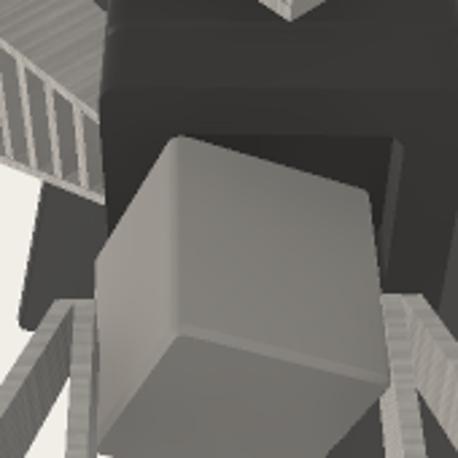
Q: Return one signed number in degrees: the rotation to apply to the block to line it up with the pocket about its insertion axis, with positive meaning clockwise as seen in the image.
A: -24
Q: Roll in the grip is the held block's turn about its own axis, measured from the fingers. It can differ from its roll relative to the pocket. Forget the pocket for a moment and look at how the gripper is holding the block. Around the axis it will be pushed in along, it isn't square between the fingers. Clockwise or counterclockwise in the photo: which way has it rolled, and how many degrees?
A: clockwise, 24 degrees
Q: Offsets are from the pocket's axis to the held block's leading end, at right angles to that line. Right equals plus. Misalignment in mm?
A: -4.8 mm
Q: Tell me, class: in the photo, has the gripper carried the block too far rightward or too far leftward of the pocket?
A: It has carried it too far leftward.
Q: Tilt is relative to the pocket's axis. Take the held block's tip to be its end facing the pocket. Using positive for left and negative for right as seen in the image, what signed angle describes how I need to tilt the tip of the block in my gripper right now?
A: -2°
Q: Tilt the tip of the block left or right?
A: Right
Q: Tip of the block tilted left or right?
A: Left
